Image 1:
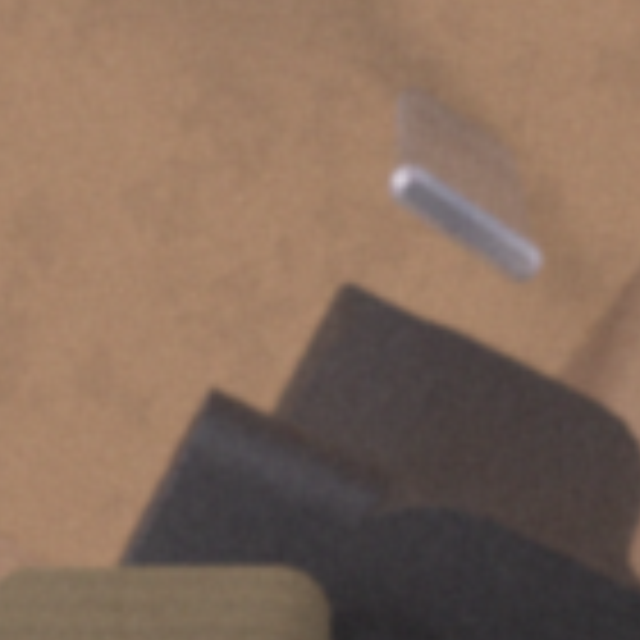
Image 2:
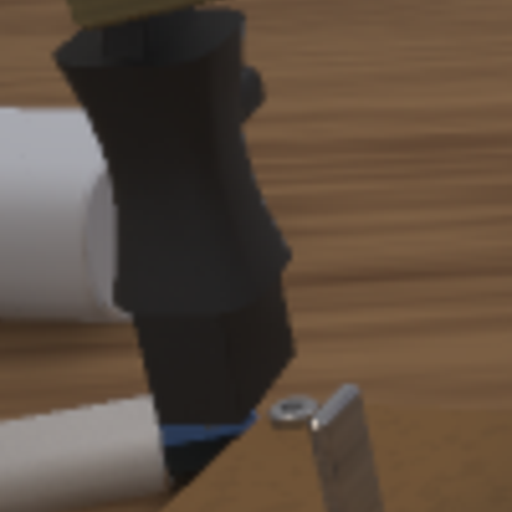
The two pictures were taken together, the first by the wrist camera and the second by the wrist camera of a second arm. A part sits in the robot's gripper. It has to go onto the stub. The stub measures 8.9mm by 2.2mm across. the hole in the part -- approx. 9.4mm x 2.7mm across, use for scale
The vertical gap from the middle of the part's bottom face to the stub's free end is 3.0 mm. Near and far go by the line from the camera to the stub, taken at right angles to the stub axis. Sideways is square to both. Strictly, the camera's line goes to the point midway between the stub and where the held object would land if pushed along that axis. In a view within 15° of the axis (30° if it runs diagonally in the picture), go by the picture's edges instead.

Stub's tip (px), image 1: (466, 227)
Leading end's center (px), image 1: (437, 417)
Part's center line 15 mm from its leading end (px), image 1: (454, 522)
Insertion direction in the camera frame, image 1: [-0.06, -0.17, 0.98]
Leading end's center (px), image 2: (229, 389)
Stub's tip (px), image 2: (332, 401)
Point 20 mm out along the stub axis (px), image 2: (294, 215)
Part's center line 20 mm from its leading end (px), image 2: (188, 201)
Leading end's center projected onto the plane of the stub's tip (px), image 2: (235, 415)
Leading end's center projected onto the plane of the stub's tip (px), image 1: (437, 399)
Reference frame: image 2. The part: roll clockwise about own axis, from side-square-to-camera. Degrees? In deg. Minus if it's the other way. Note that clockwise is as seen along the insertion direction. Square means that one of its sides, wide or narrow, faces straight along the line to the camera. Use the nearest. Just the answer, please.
25.7
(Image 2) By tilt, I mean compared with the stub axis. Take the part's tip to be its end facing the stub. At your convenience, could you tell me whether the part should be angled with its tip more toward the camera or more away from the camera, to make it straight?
Toward
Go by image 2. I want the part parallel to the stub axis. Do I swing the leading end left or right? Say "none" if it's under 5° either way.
none
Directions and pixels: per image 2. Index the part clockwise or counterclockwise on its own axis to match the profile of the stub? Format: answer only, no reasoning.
Clockwise
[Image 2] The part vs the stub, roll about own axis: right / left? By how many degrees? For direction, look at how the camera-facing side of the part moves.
7.0° right
